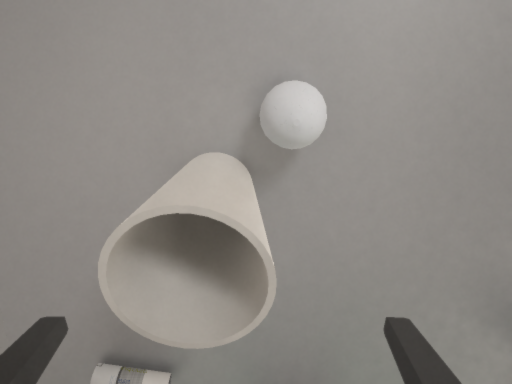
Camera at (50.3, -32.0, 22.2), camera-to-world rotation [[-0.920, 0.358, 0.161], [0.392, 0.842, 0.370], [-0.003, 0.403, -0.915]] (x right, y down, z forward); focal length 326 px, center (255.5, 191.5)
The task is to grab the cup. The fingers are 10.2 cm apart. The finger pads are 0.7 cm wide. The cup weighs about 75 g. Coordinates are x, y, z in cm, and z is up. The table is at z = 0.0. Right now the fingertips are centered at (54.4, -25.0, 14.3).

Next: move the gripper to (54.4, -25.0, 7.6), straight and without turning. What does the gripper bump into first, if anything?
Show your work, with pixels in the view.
Path of the gripper's tip: (225, 323) to (237, 221)
Height above the table: 14.3 cm to 7.6 cm
After 3.6 cm, a finger hits the cup at (99, 262).
Answer: The cup

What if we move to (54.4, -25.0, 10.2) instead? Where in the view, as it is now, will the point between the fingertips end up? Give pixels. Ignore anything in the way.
(233, 249)

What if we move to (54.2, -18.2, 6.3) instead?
(286, 298)

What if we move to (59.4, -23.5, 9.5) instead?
(155, 298)

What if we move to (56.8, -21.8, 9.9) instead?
(217, 311)

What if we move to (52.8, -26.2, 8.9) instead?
(255, 201)

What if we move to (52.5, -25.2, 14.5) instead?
(278, 305)

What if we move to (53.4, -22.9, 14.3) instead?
(278, 357)

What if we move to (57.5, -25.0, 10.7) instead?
(169, 279)
